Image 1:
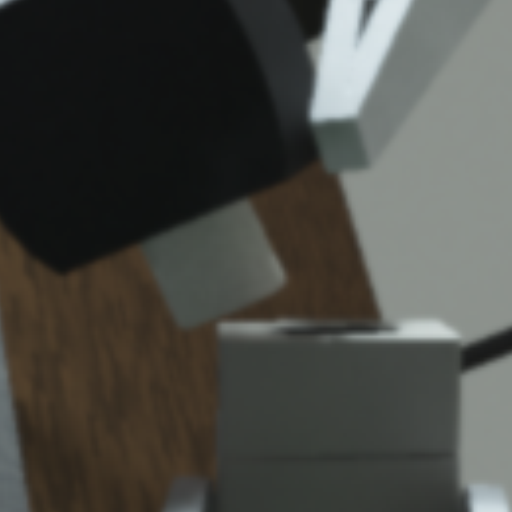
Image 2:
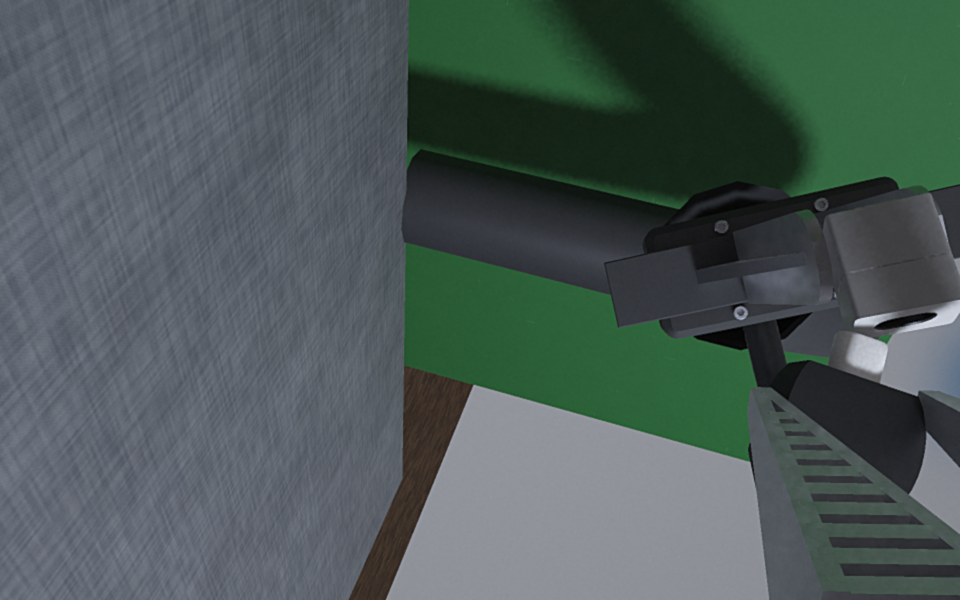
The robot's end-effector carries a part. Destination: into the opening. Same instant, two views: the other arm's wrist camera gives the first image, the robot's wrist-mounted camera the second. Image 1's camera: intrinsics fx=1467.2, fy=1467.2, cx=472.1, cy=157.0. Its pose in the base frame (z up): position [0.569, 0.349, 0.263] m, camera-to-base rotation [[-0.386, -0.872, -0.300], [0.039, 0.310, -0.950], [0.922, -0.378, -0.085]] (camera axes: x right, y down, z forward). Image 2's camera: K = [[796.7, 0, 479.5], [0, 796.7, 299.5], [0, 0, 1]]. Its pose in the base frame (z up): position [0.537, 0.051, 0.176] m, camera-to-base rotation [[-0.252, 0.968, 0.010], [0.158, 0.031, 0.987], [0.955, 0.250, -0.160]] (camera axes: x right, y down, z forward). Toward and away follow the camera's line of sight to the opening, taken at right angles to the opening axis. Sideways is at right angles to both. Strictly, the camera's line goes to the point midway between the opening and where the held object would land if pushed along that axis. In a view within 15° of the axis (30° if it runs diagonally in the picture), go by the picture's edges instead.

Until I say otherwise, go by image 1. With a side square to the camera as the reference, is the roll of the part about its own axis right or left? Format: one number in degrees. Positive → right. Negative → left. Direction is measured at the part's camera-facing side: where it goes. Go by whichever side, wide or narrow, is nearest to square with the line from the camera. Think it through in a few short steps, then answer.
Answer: Across its tip, its midline runs from (187, 323) to (281, 286)
Square to the camera, that would run from (181, 330) to (285, 280)
So it's rolled about 29° left
=> -29
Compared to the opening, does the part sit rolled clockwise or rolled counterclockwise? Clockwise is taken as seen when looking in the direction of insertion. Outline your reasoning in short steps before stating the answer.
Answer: Across its tip, its midline runs from (187, 323) to (281, 286)
Matched to the opening, that would run from (181, 330) to (285, 280)
So it's rolled about 27° clockwise
=> Clockwise
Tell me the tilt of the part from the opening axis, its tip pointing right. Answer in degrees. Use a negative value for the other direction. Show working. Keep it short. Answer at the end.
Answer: Tip at (233, 305)
20 mm back along its center line: (136, 102)
If it were straight, that would be at (236, 82)
The difference has a component of 98.7 px left
At about 11.43 px/mm, that's 98.7 / 11.43 = 8.6 mm
Its back end leans asin(8.6 / 20) = 25° that way, so its tip points right
=> +25
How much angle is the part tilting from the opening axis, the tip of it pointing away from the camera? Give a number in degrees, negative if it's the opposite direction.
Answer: +5
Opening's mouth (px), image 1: (335, 330)
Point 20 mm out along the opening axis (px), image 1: (337, 108)
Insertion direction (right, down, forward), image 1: [-0.01, 1.00, -0.02]
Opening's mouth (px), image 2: (905, 321)
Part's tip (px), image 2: (861, 338)
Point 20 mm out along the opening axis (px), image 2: (935, 415)
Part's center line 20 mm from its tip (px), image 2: (840, 431)
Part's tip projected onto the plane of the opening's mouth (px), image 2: (858, 329)
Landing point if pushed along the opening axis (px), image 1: (233, 330)
